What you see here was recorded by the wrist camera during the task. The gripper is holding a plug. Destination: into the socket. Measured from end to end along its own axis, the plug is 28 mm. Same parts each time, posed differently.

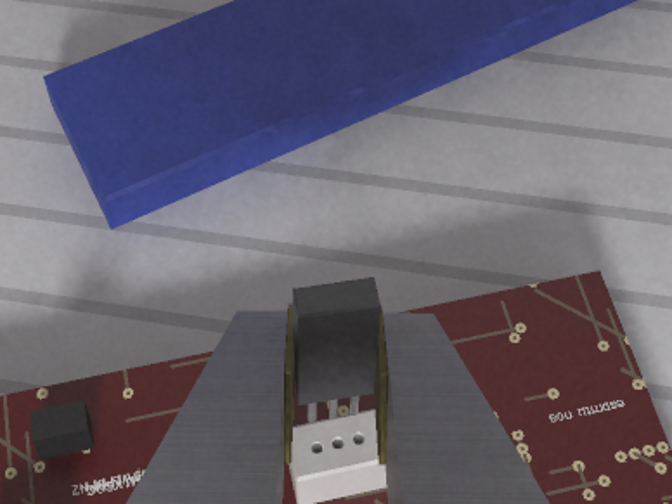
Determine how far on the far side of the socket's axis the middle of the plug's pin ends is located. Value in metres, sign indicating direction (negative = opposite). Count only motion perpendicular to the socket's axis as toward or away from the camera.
0.0018
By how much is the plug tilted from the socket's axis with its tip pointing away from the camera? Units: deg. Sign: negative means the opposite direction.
-2
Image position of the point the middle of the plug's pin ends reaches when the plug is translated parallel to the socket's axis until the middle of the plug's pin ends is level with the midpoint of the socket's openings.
[333, 428]
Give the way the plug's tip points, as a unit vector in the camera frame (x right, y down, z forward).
[0.01, 0.66, 0.75]

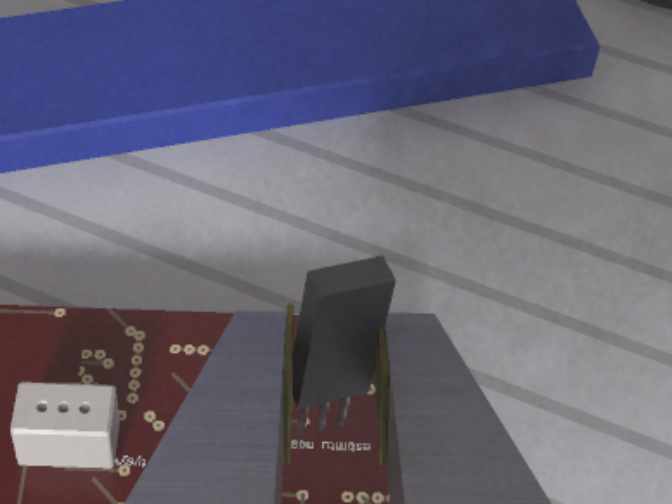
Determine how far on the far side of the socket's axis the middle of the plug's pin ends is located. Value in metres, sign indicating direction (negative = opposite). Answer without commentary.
-0.0063
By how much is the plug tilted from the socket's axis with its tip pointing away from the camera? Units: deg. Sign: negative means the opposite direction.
-6
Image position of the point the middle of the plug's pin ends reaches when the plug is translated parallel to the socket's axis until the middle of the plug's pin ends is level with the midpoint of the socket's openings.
[319, 438]
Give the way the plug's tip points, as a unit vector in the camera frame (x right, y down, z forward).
[-0.11, 0.77, 0.63]

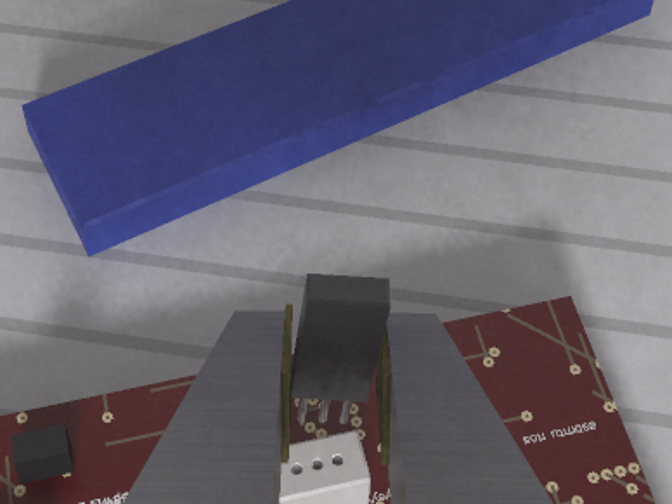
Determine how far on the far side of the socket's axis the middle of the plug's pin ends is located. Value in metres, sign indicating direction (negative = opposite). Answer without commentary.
0.0020
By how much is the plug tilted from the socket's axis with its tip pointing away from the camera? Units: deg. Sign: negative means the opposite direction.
-3
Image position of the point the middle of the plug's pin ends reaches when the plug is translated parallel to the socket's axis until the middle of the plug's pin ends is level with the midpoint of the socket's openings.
[321, 448]
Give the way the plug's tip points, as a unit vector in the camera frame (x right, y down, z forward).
[-0.08, 0.70, 0.71]

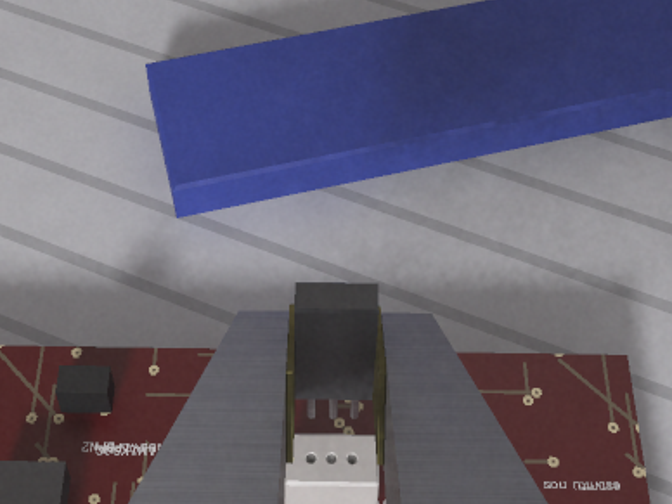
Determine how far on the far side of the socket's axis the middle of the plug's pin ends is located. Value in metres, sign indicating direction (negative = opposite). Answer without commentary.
0.0000
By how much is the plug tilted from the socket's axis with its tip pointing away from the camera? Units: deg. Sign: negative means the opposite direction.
0
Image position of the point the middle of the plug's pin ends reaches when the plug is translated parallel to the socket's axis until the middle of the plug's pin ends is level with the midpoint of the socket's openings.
[331, 458]
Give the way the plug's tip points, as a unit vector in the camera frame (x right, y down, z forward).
[0.01, 0.66, 0.75]

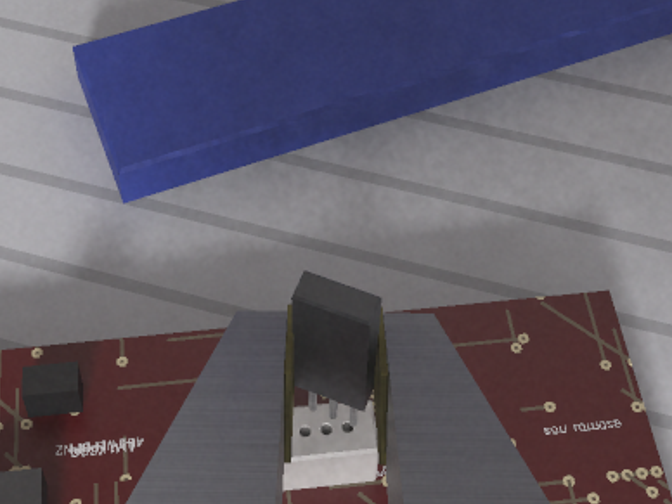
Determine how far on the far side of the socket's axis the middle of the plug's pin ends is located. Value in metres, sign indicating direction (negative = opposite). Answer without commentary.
0.0013
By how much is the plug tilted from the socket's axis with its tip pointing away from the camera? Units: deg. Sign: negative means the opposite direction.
0
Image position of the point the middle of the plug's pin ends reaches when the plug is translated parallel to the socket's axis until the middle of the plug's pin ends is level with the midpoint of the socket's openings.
[332, 419]
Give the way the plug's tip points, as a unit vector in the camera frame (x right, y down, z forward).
[0.01, 0.66, 0.75]

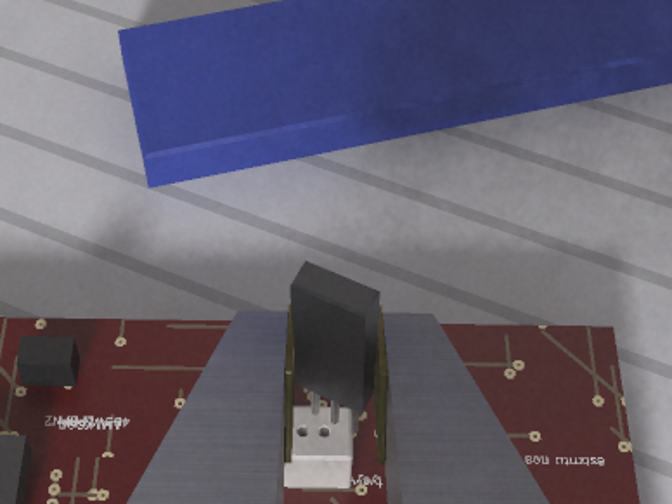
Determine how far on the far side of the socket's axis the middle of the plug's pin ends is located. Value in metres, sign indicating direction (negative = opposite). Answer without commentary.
0.0000
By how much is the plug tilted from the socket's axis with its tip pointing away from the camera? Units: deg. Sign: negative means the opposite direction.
-4
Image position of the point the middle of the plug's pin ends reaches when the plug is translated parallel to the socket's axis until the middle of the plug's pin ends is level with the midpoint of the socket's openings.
[334, 431]
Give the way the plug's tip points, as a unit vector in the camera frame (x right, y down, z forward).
[0.02, 0.71, 0.71]

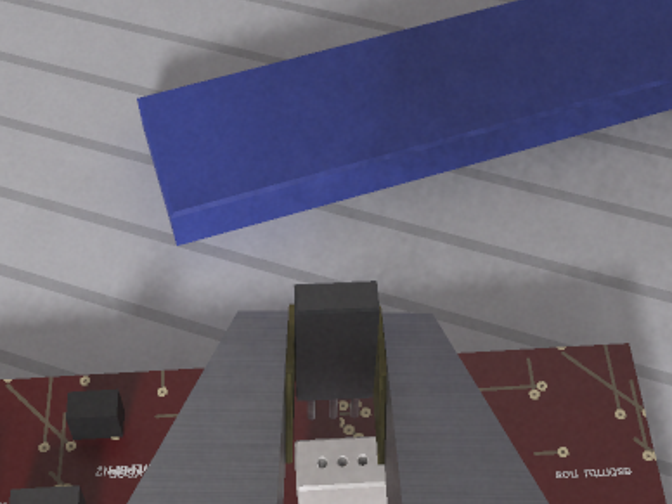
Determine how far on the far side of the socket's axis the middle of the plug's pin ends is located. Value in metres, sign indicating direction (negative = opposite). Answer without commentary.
-0.0009
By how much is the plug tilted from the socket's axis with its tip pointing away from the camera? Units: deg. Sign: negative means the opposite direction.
3
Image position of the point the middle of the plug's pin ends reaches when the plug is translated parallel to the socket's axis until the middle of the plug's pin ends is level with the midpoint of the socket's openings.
[336, 468]
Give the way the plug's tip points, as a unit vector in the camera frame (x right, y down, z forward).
[0.01, 0.66, 0.75]

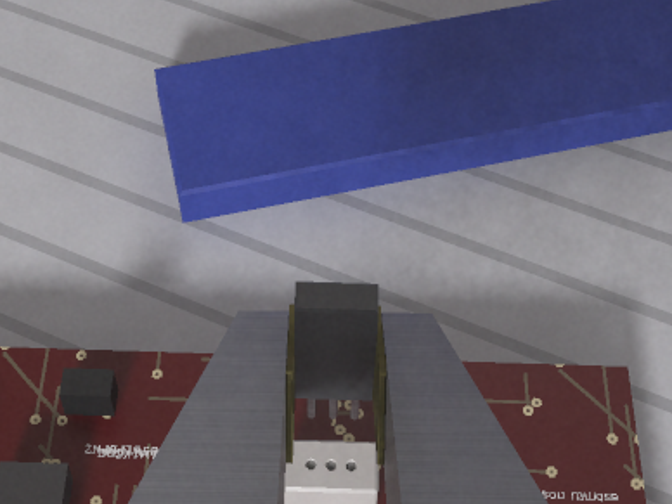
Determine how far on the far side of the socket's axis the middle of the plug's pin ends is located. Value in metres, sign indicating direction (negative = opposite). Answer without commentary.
0.0000
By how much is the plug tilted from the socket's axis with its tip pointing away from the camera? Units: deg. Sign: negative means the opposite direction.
0
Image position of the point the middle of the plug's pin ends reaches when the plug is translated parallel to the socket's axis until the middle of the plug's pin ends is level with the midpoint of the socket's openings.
[331, 465]
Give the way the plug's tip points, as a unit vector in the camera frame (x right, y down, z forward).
[0.01, 0.66, 0.75]
